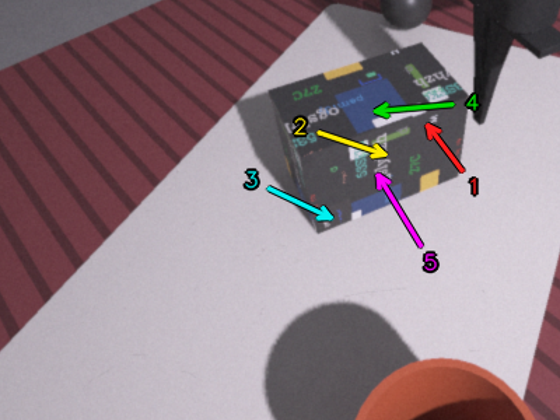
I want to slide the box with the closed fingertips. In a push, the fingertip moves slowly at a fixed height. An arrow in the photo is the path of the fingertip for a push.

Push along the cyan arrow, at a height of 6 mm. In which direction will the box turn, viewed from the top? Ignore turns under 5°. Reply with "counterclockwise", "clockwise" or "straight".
counterclockwise
